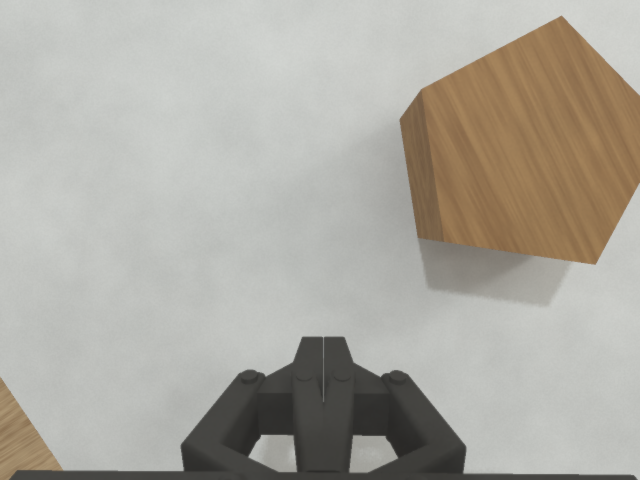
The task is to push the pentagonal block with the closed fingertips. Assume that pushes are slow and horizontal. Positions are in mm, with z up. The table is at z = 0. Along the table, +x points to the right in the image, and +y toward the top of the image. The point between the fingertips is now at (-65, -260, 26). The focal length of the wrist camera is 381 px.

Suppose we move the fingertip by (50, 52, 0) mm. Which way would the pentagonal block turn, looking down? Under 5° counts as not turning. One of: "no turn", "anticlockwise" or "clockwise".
no turn

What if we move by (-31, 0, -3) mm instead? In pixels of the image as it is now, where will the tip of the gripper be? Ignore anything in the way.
(234, 351)

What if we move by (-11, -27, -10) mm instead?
(293, 416)

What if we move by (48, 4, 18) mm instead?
(486, 363)
